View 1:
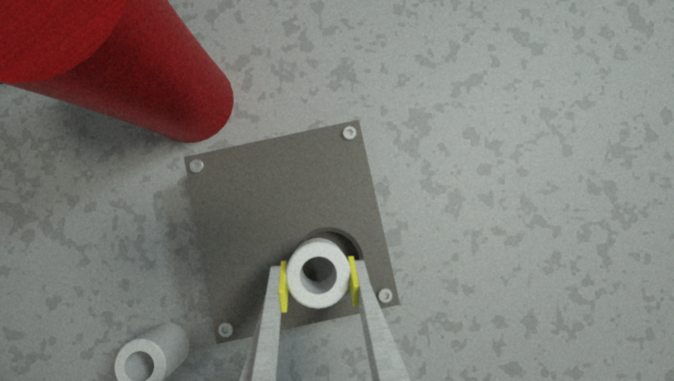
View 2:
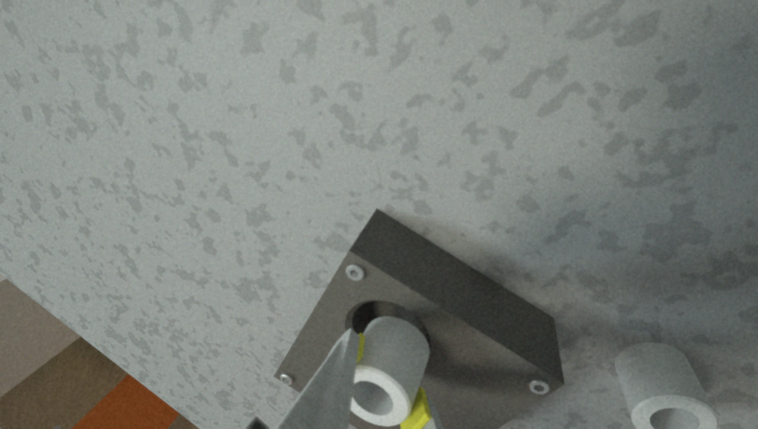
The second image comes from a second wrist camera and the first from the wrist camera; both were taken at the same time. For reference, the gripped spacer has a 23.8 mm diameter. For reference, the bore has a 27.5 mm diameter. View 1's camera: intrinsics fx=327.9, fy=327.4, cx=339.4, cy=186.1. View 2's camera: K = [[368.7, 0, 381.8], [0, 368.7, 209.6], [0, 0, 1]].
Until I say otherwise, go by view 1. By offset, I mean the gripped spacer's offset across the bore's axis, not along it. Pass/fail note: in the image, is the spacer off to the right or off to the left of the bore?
Off to the left
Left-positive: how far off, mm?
4.4 mm
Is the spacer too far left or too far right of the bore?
left
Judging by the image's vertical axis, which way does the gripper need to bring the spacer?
Up
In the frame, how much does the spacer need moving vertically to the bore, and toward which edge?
1.0 mm, toward the top edge
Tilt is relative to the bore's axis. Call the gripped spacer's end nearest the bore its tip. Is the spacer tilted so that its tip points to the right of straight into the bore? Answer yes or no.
no
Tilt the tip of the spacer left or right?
Right
